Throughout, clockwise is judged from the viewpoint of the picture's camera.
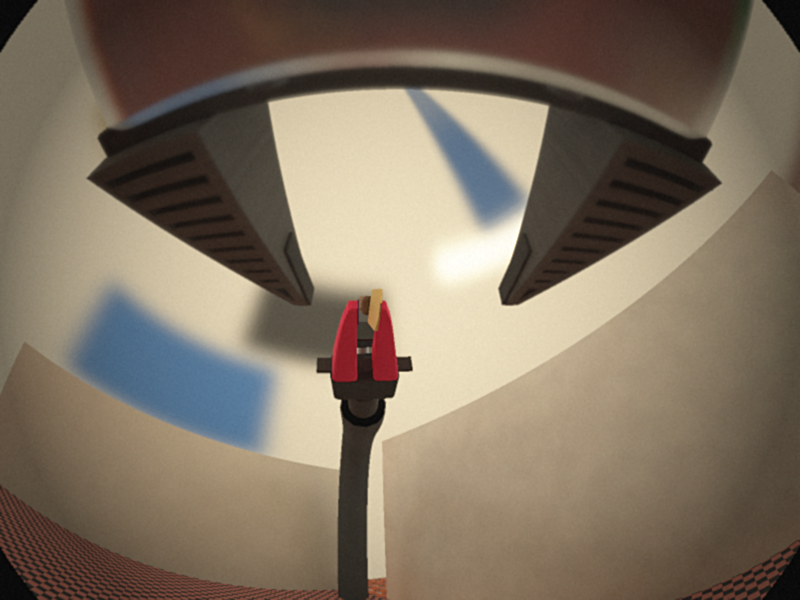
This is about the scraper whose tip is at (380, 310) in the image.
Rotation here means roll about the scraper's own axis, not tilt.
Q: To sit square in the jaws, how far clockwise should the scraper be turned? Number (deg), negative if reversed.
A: -7

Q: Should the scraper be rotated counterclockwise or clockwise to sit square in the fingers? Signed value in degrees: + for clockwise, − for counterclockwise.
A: -7
